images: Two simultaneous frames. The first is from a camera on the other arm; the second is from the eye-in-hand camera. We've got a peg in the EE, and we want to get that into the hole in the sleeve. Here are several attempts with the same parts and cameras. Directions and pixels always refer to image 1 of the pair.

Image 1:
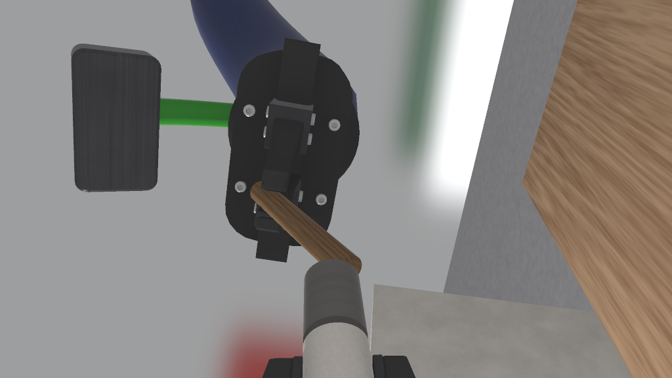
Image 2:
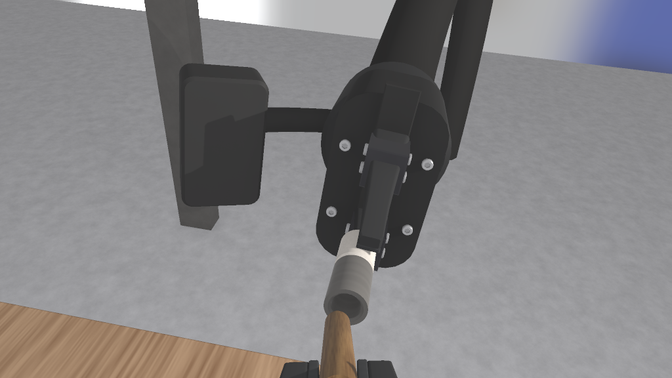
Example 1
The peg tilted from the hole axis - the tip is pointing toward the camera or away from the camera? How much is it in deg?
Toward, 1 degree

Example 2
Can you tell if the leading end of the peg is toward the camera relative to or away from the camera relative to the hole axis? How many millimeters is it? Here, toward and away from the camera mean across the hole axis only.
Toward, 1 mm

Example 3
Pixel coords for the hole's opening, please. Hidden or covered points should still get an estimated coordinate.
(331, 281)

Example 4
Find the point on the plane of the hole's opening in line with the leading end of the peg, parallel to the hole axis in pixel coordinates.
(350, 276)

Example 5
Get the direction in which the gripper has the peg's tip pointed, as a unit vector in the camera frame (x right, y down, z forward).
[0.53, 0.35, -0.77]

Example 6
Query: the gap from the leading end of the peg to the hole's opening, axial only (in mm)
2 mm

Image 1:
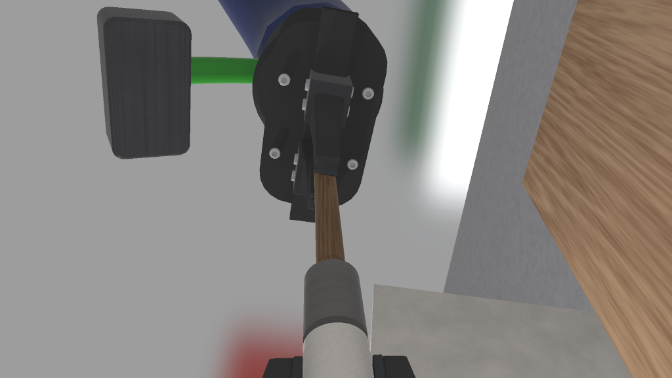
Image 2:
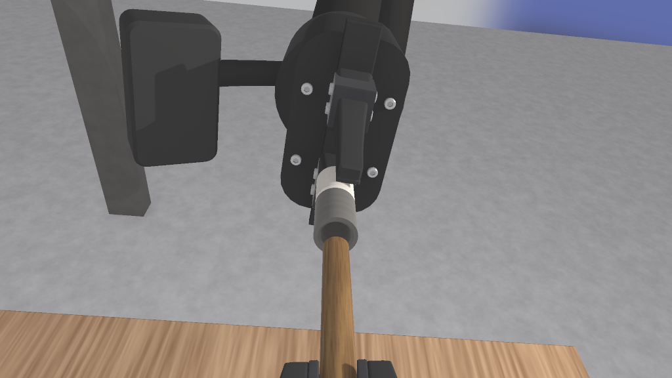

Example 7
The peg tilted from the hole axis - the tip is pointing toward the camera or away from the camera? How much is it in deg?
0 degrees

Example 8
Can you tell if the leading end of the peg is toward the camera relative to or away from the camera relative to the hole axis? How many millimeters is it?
0 mm

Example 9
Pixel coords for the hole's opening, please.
(331, 281)

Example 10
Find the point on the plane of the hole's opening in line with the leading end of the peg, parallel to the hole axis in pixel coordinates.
(331, 281)

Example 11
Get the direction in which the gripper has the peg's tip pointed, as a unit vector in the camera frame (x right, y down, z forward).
[0.05, 0.47, -0.88]

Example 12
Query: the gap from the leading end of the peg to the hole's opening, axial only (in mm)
5 mm

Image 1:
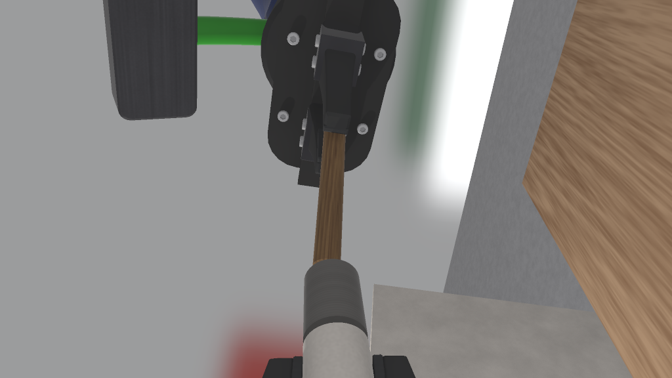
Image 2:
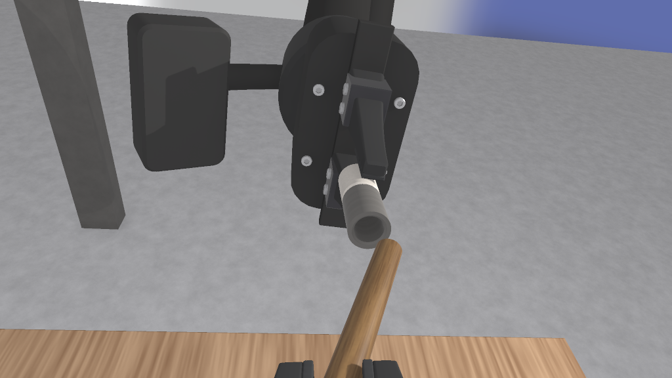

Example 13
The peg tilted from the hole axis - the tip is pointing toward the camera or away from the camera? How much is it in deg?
Away, 21 degrees

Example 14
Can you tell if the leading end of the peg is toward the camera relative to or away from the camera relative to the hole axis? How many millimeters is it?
Away, 4 mm

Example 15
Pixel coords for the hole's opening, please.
(331, 281)

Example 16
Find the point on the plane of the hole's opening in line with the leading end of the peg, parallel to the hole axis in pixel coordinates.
(328, 293)

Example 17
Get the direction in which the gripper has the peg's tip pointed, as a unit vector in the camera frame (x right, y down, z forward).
[-0.04, 0.76, -0.65]

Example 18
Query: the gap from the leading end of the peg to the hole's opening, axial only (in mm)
11 mm

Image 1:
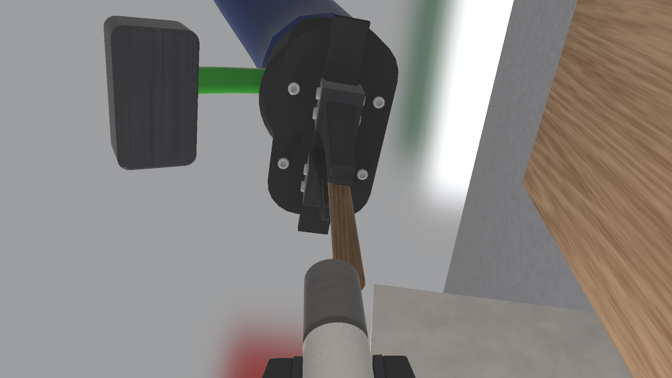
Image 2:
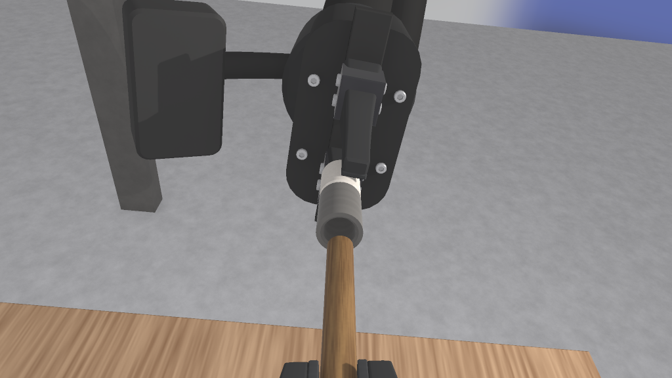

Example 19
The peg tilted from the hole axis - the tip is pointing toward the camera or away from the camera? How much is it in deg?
0 degrees

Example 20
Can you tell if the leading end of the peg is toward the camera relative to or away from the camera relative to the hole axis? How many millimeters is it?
Away, 1 mm

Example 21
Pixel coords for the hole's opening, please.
(331, 281)

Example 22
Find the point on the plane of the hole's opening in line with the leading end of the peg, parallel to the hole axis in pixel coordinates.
(350, 283)

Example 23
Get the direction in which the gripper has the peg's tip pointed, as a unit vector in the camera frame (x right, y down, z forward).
[0.05, 0.47, -0.88]

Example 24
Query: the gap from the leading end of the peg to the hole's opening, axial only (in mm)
0 mm

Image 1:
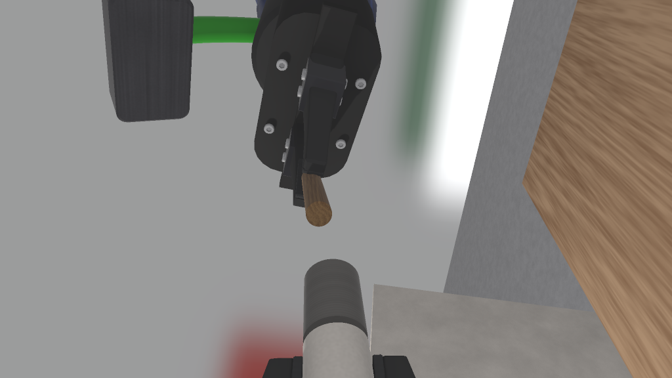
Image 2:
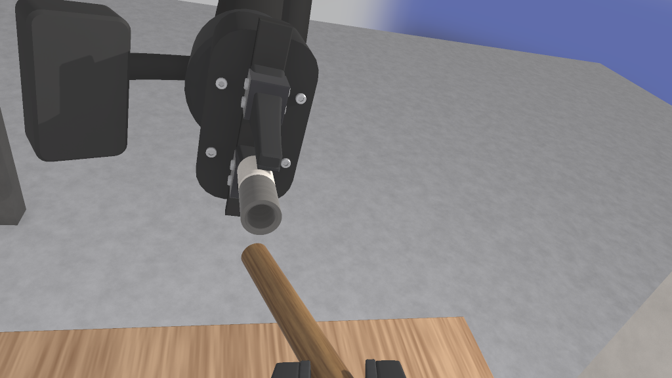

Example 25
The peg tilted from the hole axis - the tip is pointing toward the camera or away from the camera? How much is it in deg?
Toward, 16 degrees

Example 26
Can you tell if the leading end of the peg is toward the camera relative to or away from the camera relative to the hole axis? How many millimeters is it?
Toward, 4 mm

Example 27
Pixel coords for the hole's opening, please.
(331, 281)

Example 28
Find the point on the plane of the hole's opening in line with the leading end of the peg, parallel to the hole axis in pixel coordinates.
(320, 267)

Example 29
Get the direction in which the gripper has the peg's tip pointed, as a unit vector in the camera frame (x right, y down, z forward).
[0.10, 0.22, -0.97]

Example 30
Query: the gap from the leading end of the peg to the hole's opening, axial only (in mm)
24 mm

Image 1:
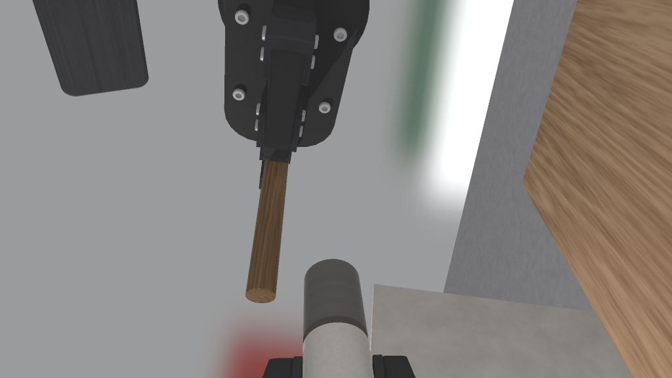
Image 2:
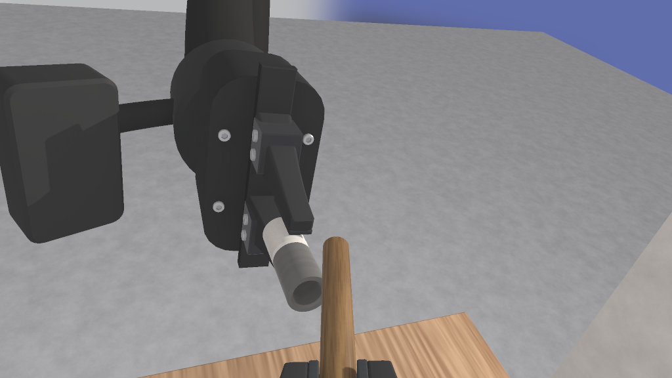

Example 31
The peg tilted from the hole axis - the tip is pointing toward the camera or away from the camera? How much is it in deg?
Away, 19 degrees

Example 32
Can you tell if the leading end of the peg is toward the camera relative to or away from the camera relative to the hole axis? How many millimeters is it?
Away, 6 mm

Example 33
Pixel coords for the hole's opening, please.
(331, 281)

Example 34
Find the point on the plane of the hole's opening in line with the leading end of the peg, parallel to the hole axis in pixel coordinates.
(259, 300)

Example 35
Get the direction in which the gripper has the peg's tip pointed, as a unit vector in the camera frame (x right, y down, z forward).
[0.01, 0.73, -0.68]

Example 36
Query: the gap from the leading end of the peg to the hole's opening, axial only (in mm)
2 mm
